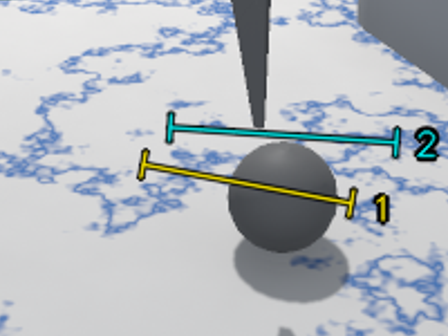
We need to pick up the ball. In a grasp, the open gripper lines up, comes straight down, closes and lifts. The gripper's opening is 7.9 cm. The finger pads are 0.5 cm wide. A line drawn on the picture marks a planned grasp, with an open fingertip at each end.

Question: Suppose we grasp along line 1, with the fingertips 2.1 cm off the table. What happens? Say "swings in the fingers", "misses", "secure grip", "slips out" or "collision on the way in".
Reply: secure grip
